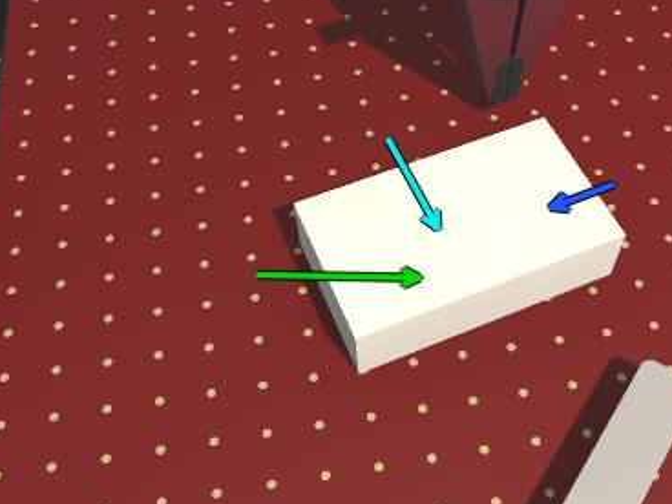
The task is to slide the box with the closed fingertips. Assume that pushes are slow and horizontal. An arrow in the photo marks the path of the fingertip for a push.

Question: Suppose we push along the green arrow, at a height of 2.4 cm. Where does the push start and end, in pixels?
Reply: From (257, 274) to (418, 277)

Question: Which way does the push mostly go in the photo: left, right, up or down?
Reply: right

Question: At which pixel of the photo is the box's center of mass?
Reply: (455, 239)

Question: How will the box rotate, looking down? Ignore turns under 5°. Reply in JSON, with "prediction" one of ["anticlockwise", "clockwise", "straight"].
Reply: {"prediction": "anticlockwise"}
